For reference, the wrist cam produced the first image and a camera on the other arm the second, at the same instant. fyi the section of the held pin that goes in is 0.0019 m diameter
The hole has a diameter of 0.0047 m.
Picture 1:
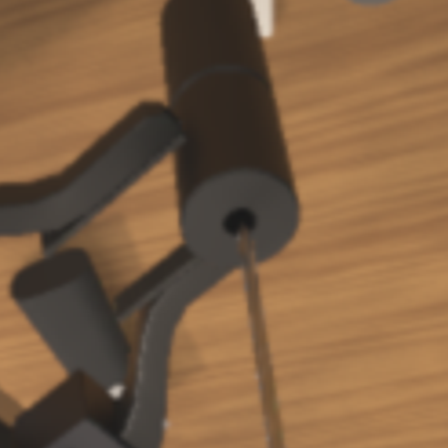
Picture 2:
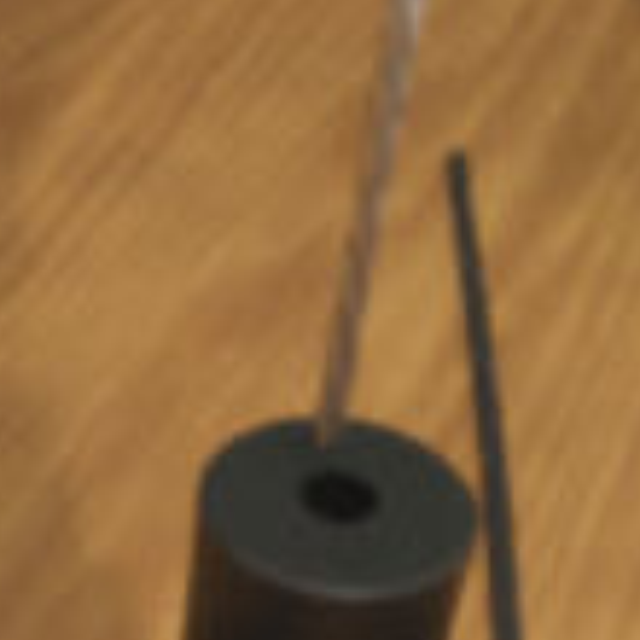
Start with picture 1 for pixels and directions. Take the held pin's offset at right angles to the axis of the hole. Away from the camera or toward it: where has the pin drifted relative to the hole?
Toward it
